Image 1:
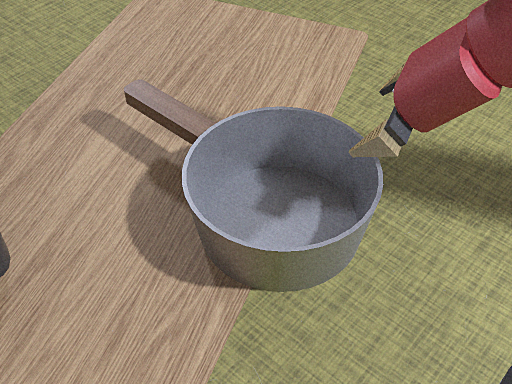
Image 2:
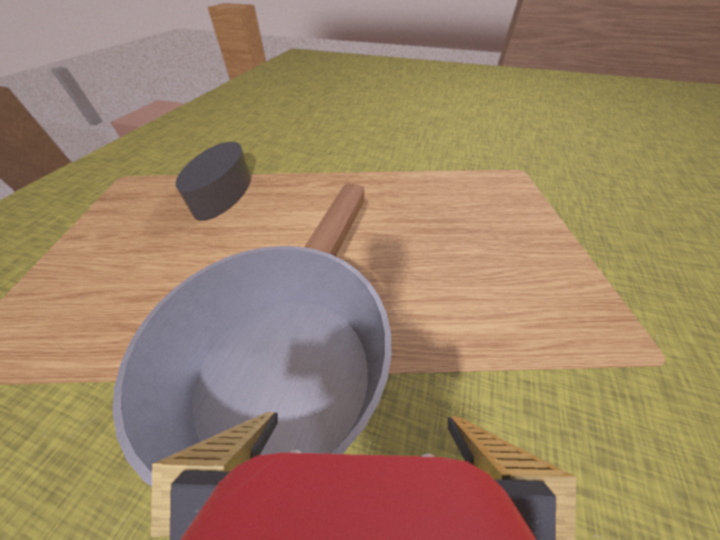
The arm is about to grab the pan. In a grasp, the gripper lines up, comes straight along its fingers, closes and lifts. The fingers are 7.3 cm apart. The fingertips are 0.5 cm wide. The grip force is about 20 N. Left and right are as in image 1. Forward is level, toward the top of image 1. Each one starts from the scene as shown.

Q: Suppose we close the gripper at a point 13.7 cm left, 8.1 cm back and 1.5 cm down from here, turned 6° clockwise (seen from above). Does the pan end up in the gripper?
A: No.

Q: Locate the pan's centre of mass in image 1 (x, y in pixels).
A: [275, 202]

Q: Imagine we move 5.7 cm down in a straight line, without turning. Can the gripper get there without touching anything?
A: No.

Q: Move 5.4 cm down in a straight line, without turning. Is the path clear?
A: No
